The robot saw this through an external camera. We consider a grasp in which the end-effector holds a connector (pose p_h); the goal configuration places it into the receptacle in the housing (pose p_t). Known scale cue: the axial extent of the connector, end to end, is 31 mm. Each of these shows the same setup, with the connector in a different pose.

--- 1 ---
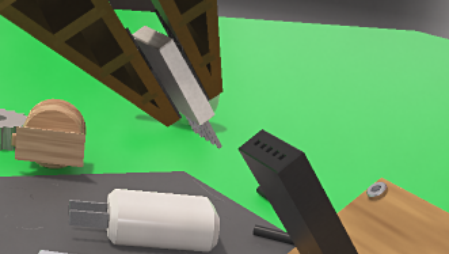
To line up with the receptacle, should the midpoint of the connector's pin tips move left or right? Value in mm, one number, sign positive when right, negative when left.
12.5

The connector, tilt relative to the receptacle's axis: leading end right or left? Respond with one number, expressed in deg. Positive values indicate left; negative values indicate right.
2

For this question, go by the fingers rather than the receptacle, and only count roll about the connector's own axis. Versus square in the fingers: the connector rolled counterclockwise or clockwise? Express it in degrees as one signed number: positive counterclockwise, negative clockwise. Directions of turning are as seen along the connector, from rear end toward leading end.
12
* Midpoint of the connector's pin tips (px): [208, 139]

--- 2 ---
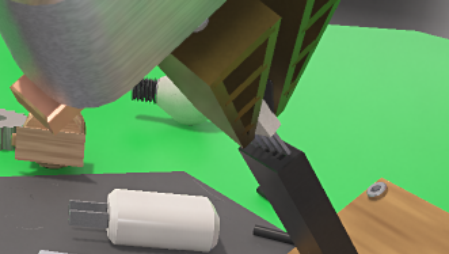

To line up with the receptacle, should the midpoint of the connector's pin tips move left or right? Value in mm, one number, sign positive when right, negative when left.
-0.7

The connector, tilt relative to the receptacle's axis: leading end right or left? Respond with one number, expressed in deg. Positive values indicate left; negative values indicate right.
-7

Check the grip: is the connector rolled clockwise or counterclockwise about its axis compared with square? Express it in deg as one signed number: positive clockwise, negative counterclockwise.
-6
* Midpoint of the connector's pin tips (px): [272, 149]

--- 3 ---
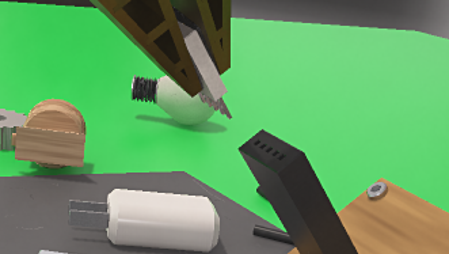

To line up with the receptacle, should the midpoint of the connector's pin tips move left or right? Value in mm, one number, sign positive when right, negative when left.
7.0

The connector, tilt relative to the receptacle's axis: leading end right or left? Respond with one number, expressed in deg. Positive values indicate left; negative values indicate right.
2

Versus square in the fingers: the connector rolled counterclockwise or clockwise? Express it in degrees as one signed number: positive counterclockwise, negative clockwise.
3
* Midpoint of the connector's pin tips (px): [217, 109]

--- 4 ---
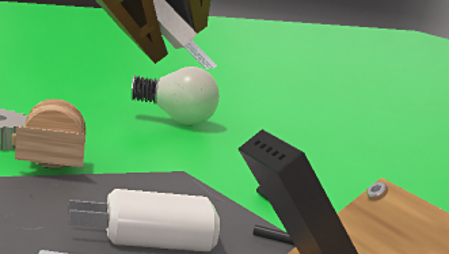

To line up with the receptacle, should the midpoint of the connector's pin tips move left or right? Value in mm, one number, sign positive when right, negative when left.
2.6

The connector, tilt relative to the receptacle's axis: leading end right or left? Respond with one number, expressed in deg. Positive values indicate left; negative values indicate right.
-14

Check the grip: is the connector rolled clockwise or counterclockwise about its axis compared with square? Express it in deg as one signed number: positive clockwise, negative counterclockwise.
8
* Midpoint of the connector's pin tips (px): [211, 67]

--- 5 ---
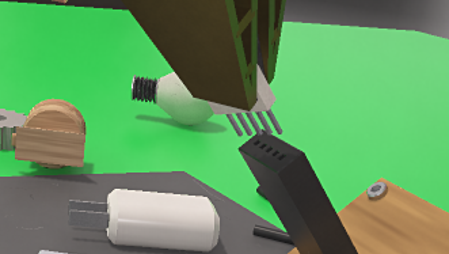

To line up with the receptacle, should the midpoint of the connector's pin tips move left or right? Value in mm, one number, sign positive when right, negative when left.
0.0

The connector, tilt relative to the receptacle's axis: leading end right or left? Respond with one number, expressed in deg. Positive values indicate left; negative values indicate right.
0

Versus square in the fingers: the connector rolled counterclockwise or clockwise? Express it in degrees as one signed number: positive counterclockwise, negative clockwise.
0
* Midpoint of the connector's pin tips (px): [260, 134]
